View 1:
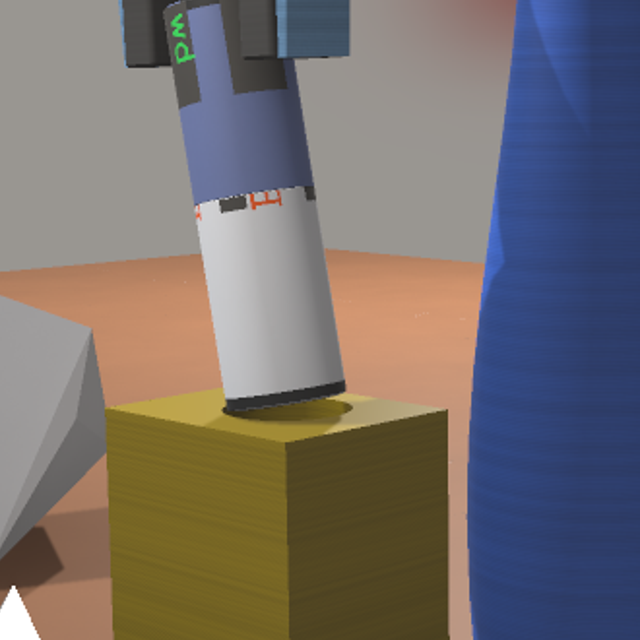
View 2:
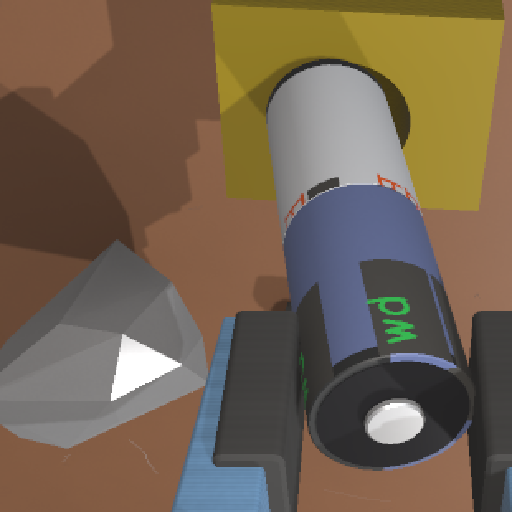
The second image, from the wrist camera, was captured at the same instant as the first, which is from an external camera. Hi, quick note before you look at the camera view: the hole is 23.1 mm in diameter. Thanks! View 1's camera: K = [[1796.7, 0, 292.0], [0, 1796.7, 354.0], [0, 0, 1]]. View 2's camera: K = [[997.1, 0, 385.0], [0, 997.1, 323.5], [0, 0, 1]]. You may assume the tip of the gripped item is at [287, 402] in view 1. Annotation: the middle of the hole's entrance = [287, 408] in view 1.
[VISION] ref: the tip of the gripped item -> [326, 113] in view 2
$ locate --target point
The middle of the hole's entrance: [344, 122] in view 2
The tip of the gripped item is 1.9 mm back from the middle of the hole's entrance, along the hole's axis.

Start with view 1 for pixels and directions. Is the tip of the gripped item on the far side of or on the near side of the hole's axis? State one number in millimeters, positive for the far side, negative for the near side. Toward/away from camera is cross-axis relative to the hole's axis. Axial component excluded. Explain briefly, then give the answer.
View 1: tip at [287, 402], hole at [287, 408]
View 2: tip at [326, 113], hole at [344, 122]
Let g be the gap along the axis, d the offset away from view 1's camera, and s the offset to the right in view 1
s ≈ 0.0 mm
In view 1 it looks 1.1 mm out along the axis: 0.98 g + 0.18 d = 1.1
In view 2 it looks -3.2 mm across the axis (right is positive): 0.78 d - 0.63 s = -3.2
Solving: g = 1.9 mm, d = -4.1 mm
Answer: -4.1
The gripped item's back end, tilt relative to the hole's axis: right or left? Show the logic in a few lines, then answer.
Tip at [287, 402]
50 mm back along its center line: [241, 115]
If it were straight, that would be at [281, 110]
The difference has a component of 40.1 px left
At about 5.86 px/mm, that's 40.1 / 5.86 = 6.8 mm
Its back end leans asin(6.8 / 50) = 8° that way, so its tip points right
Answer: Left
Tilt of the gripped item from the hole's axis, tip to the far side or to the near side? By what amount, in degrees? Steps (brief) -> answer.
If it were straight, the gripped item would be seen about 80° from end-on
It's seen about 87° from end-on
Its back end leans 87 - 80 = 7° to the far side, so its tip points to the near side
Answer: Near side, 7°
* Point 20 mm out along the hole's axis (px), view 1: [284, 295]
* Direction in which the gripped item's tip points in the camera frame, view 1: [0.16, 0.99, 0.03]
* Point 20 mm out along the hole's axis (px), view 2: [337, 190]
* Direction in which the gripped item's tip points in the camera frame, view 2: [-0.16, -0.68, 0.72]
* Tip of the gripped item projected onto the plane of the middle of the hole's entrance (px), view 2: [327, 107]
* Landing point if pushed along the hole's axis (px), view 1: [287, 412]
